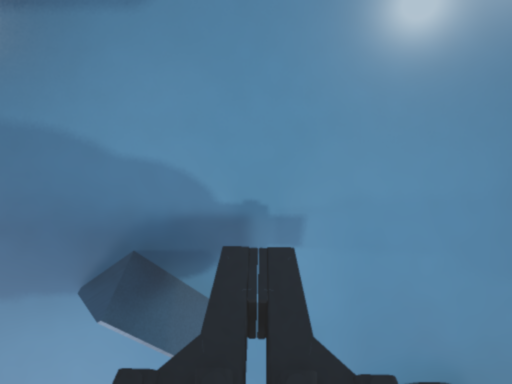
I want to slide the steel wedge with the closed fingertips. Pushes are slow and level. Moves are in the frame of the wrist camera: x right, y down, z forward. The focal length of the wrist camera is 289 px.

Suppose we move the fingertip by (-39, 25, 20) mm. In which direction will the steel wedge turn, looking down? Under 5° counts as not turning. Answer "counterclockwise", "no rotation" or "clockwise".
no rotation
